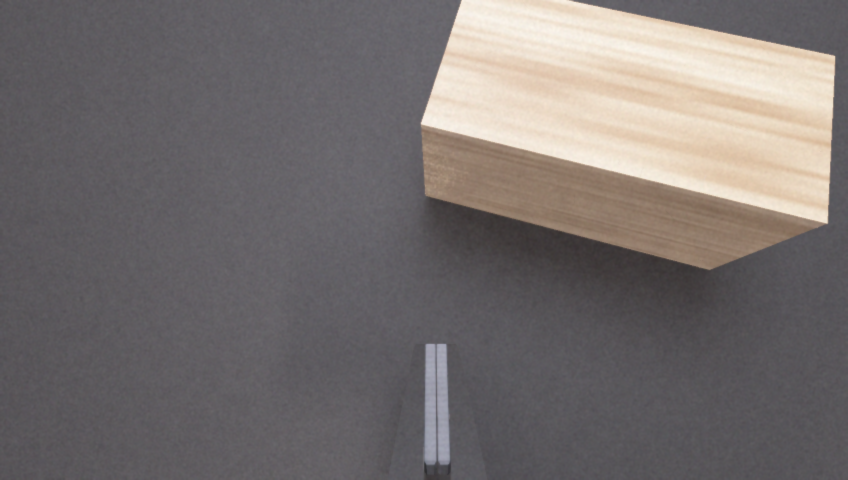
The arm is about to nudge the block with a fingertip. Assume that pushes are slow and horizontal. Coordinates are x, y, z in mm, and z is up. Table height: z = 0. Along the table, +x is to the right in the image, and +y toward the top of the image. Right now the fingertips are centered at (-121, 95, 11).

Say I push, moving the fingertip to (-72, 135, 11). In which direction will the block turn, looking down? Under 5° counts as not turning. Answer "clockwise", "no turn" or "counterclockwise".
counterclockwise
